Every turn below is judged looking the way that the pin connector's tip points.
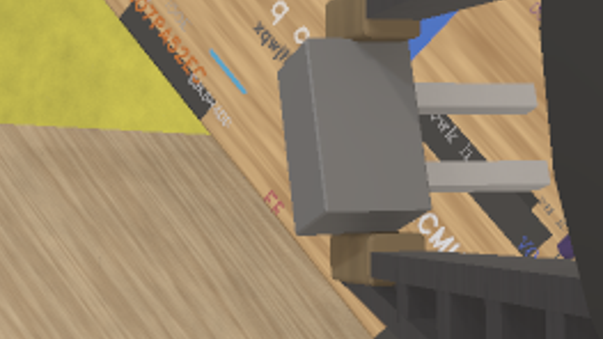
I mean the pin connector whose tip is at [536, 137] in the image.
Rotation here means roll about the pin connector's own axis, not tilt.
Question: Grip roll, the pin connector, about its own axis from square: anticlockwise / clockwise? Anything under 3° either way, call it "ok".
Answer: anticlockwise
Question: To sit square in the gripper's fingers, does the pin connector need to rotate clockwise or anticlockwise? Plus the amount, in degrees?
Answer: 15° clockwise
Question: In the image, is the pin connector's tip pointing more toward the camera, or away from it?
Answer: away
